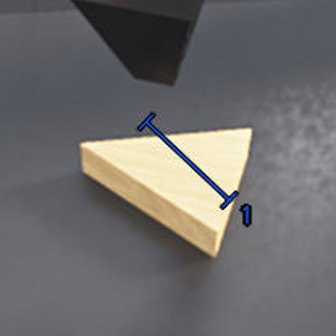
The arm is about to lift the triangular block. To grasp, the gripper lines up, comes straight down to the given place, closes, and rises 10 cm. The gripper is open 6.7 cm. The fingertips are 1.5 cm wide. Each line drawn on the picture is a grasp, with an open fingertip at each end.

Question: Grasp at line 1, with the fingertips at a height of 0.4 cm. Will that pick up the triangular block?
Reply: No.
